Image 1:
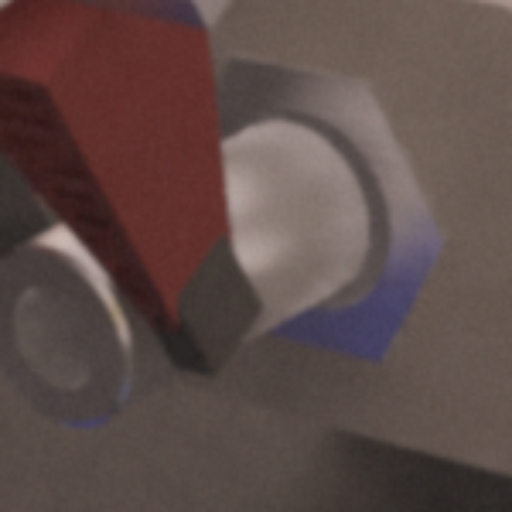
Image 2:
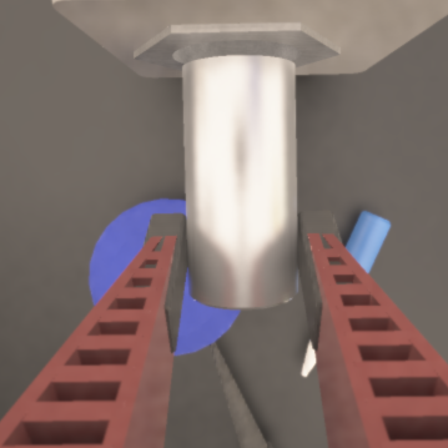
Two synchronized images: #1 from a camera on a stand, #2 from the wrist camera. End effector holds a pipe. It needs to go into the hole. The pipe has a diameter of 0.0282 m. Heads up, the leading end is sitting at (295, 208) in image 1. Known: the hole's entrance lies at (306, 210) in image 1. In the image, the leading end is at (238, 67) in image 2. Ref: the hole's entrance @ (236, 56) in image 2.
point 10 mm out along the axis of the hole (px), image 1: (266, 231)
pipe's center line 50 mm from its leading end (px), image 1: (86, 321)
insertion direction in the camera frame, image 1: [0.60, -0.41, 0.69]
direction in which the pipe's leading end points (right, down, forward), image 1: [0.60, -0.41, 0.69]
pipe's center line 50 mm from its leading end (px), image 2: (242, 264)
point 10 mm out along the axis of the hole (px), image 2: (237, 96)
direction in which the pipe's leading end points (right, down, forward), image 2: [-0.02, -1.00, -0.04]
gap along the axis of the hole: 3.0 mm
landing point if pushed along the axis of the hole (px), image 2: (238, 55)
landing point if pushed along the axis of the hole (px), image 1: (307, 202)

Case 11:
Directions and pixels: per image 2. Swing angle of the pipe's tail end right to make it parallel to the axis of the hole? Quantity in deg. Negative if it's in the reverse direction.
-0.1
